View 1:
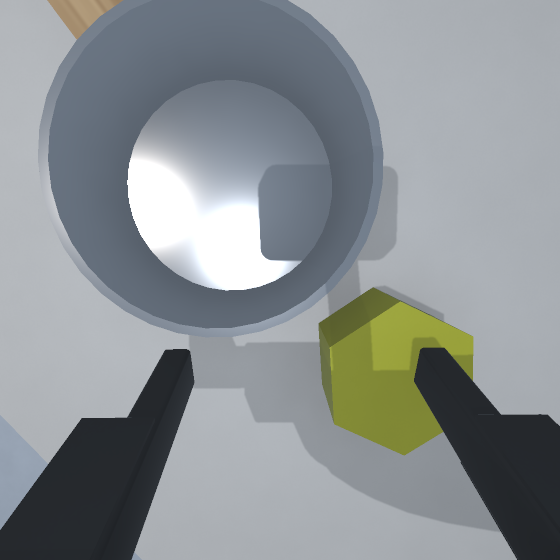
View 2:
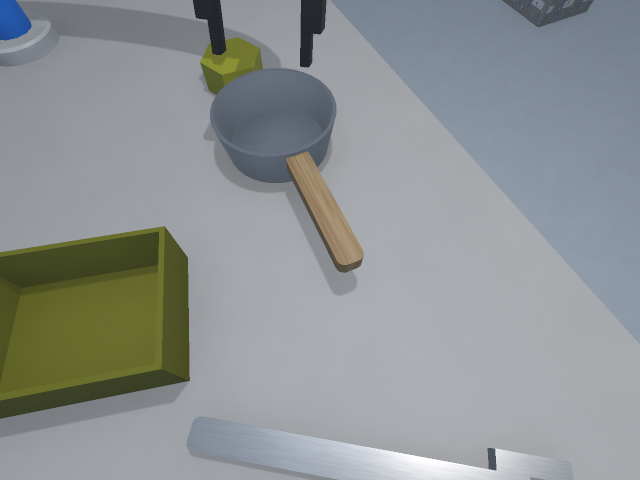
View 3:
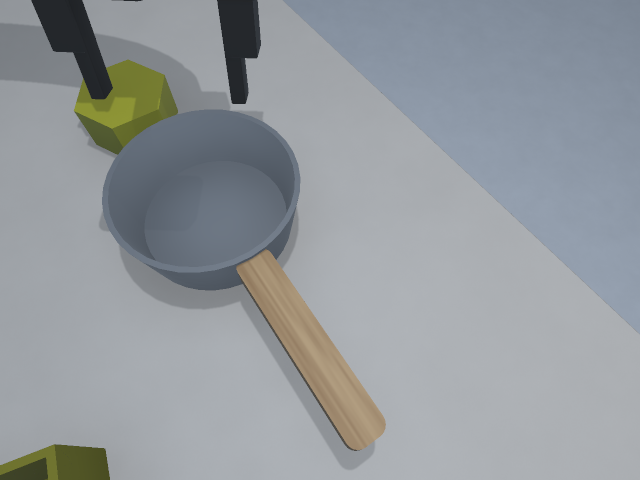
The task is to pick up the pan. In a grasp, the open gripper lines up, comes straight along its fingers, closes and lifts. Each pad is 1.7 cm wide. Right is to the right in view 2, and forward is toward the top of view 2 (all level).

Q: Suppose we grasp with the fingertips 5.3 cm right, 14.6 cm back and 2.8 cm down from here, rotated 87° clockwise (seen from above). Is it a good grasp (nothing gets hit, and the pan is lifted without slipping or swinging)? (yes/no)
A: no
